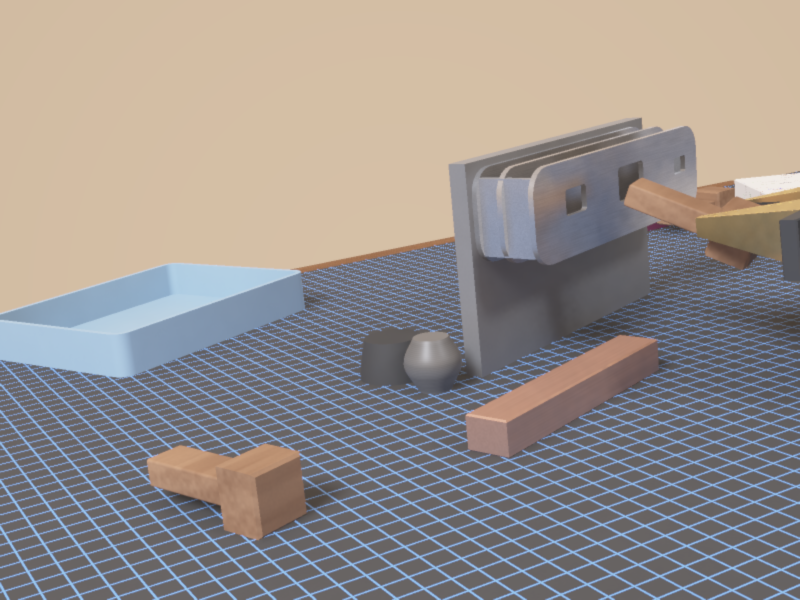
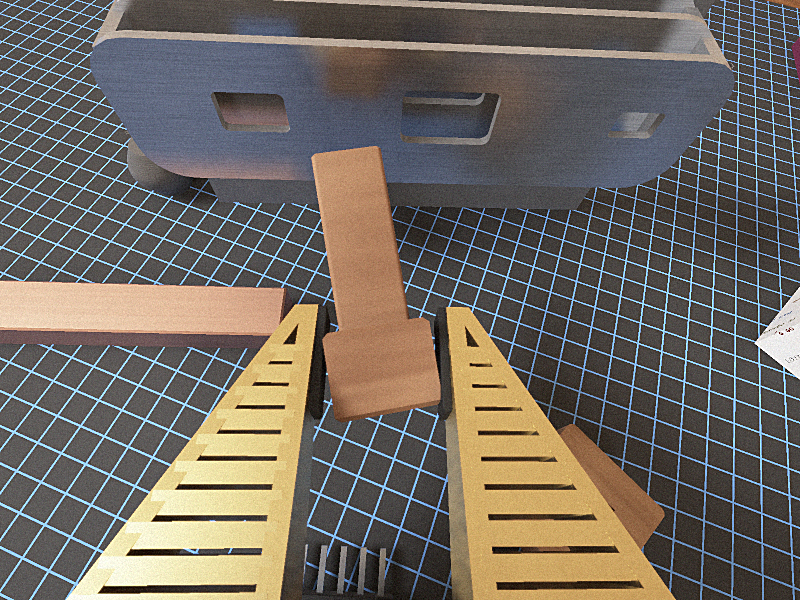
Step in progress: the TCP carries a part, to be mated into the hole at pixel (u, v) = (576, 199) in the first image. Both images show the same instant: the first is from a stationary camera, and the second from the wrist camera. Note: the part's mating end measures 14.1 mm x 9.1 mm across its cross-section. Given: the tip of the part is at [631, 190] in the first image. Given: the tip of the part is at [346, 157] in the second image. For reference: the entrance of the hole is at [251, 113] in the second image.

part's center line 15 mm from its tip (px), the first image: [667, 204]
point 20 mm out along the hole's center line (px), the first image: [623, 201]
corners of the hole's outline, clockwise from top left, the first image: [565, 190], [585, 183], [587, 209], [566, 216]
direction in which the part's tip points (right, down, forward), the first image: [-0.85, -0.39, 0.36]
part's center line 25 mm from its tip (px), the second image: [365, 274]
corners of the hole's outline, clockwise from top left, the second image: [208, 91], [282, 94], [290, 132], [224, 130]
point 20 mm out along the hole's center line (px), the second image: [237, 183]
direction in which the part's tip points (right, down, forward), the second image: [-0.17, -0.98, 0.06]
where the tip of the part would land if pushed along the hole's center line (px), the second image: [348, 116]
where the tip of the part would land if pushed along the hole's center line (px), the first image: [604, 190]
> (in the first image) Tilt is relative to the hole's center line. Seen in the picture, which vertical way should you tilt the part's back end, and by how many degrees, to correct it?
Up, 20°
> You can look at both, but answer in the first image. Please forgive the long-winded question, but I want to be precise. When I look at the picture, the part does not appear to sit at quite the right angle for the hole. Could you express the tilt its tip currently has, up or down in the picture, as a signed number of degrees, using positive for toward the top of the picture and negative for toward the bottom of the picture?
+20°
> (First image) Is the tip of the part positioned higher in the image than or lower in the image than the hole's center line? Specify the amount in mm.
4 mm higher
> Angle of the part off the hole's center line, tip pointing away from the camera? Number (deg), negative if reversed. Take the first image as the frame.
-15
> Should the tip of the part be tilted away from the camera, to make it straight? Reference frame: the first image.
Yes
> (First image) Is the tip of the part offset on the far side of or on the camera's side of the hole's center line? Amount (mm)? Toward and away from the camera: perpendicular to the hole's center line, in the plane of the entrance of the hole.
21 mm to the far side
